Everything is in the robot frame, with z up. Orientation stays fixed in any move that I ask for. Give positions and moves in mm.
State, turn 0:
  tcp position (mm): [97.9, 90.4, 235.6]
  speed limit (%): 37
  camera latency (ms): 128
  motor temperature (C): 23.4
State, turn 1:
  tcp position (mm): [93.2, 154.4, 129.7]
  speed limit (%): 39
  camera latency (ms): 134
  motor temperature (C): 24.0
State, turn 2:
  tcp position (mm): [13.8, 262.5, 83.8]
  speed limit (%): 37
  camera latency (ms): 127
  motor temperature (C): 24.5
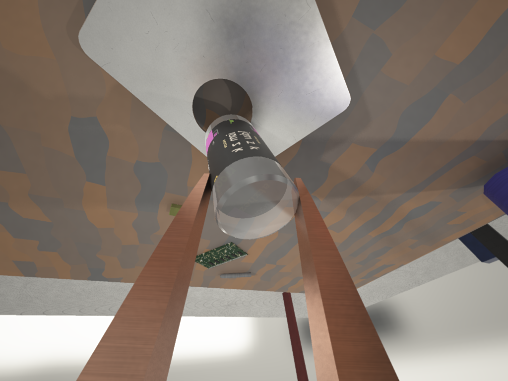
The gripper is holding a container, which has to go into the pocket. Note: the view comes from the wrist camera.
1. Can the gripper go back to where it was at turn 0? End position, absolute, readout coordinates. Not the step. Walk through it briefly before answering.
Now at [13.8, 262.5, 83.8]
Move by [84.1, -172.1, 151.8]
x: 13.8 + 84.1 = 97.9
y: 262.5 - 172.1 = 90.4
z: 83.8 + 151.8 = 235.6
Answer: [97.9, 90.4, 235.6]
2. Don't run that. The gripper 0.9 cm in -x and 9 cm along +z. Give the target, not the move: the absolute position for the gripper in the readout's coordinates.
[4.8, 262.5, 173.8]
